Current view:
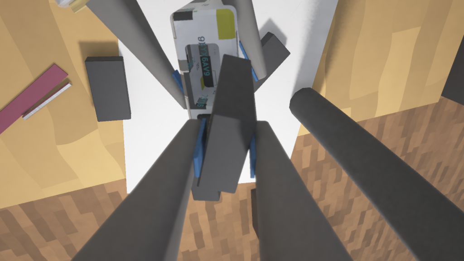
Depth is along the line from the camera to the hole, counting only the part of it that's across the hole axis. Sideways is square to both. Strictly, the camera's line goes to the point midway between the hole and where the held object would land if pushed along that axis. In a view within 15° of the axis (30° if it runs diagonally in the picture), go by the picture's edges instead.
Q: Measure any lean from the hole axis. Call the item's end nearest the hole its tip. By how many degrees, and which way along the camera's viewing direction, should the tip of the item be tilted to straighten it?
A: 4° toward the camera
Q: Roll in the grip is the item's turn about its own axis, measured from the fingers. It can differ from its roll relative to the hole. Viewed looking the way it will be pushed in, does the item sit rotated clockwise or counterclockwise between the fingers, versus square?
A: clockwise
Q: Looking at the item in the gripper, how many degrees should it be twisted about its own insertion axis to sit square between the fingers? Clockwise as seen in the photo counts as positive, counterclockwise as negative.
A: -12°
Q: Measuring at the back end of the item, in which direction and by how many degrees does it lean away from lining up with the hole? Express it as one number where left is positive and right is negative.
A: -4°
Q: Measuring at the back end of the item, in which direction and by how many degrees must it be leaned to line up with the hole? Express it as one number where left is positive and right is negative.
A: +4°
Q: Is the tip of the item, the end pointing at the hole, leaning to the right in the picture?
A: No
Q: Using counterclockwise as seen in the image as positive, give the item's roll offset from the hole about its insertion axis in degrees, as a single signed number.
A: -17
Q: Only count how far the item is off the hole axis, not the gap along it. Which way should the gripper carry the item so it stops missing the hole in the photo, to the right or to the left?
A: It should carry it to the left.
